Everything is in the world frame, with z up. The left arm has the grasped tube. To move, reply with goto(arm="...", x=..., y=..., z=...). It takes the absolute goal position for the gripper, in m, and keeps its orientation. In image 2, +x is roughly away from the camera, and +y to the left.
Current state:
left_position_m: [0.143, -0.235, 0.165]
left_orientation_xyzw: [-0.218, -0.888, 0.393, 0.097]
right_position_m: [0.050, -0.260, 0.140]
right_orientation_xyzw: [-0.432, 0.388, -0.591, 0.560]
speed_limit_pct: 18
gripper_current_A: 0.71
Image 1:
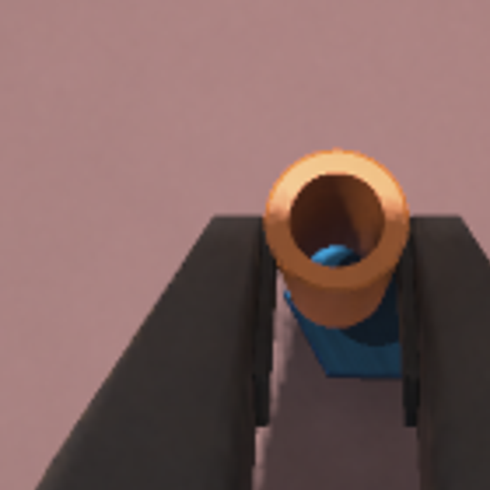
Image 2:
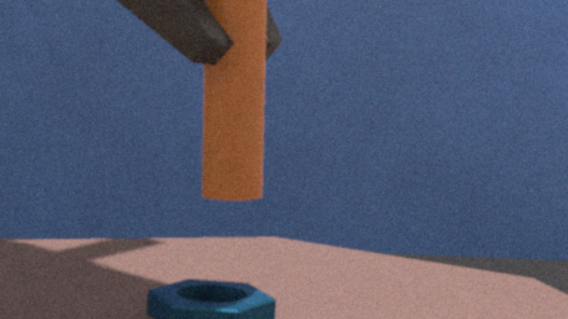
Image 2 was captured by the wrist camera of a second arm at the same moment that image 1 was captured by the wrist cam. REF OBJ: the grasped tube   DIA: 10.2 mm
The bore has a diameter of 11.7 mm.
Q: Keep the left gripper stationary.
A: goto(arm="left", x=0.143, y=-0.235, z=0.165)

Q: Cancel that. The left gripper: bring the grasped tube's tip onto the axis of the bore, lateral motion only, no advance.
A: goto(arm="left", x=0.139, y=-0.233, z=0.165)
